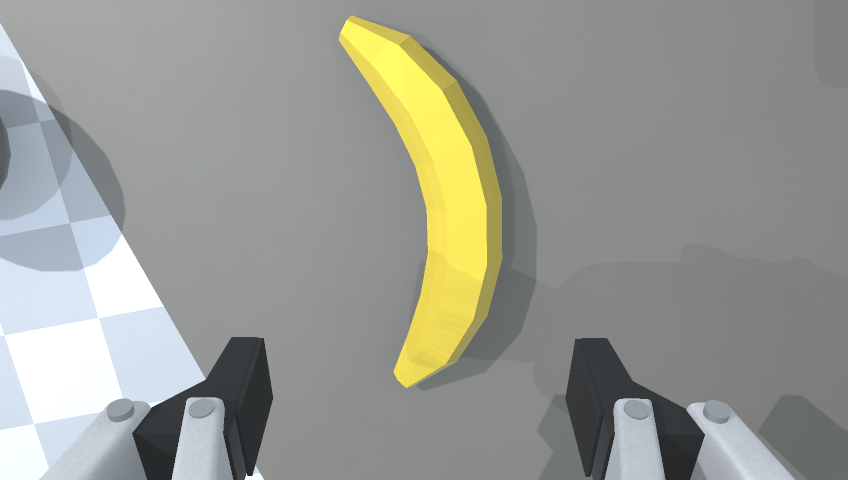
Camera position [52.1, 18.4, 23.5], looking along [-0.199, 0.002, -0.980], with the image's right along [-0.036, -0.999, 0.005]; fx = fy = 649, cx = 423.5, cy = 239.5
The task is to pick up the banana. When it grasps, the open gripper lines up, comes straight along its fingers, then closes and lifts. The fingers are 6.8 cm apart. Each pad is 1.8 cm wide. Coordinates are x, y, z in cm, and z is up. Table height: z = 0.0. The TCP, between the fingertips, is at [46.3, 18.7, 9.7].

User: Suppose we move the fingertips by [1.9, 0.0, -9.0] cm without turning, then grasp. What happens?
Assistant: It's held firmly, and lifts cleanly.
